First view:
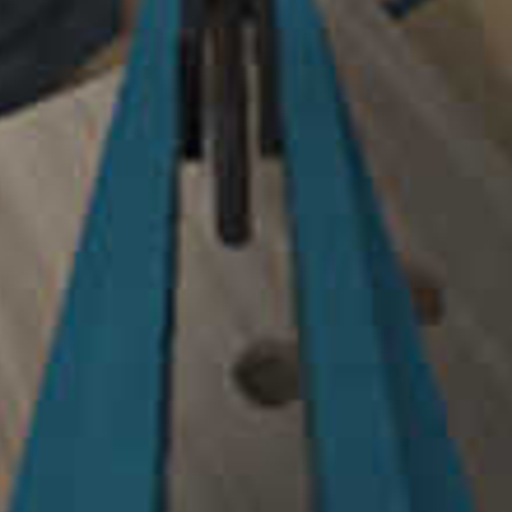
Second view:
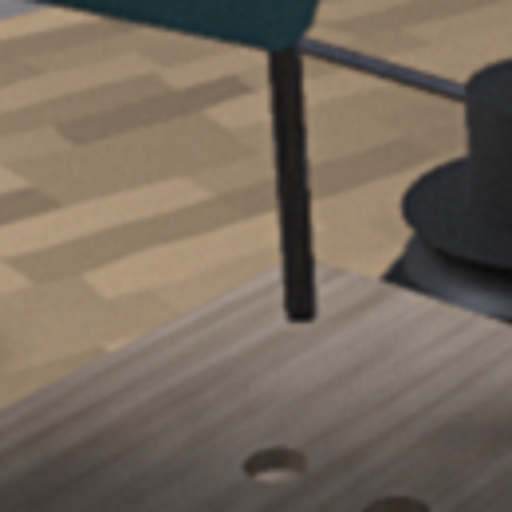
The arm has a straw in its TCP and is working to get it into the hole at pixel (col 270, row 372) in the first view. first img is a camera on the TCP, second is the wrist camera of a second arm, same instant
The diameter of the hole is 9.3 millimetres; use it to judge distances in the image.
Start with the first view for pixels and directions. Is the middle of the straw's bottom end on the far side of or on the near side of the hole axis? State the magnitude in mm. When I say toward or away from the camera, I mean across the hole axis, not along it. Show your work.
The first view: leading end at (233, 233), hole at (270, 372)
The second view: leading end at (301, 316), hole at (276, 464)
Let g be the gap along the axis, d the offset away from the first view's camera, and s the offset to the right in the first view
s ≈ -4.4 mm
In the first view it looks 15.2 mm out along the axis: 0.48 g + 0.87 d + 0.02 s = 15.2
In the second view it looks 20.1 mm out along the axis: 0.86 g + 0.14 d - 0.49 s = 20.1
Solving: g = 19.8 mm, d = 6.7 mm
So: Far side, 6.7 mm
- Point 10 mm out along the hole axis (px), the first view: (270, 328)
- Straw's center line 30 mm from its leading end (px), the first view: (229, 70)
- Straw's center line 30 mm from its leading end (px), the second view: (287, 110)
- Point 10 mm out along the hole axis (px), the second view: (271, 402)
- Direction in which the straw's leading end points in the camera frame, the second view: [0.03, 0.85, 0.52]
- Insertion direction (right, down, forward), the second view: [0.03, 0.85, 0.52]
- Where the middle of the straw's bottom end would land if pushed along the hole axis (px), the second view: (309, 440)
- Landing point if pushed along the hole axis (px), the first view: (235, 323)
